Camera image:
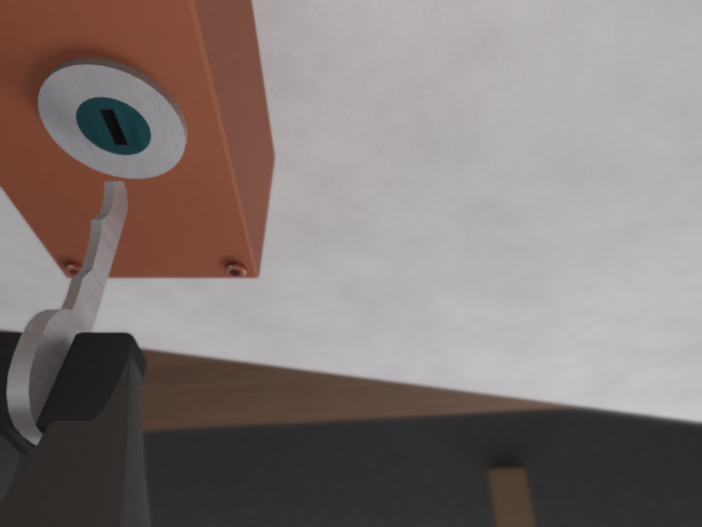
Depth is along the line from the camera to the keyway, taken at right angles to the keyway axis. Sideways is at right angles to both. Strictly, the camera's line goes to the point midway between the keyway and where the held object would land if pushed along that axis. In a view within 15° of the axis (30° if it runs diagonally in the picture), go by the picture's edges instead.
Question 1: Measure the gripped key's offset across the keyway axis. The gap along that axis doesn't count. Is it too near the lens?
No

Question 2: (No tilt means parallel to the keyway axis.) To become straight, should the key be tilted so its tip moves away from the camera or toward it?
It should be tilted so its tip moves toward the camera.

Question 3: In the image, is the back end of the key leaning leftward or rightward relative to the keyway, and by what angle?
Rightward, 2°

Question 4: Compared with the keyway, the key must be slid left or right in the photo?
Left

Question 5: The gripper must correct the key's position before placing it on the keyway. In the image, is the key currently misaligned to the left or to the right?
To the right

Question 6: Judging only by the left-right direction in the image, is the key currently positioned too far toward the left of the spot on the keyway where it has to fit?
No
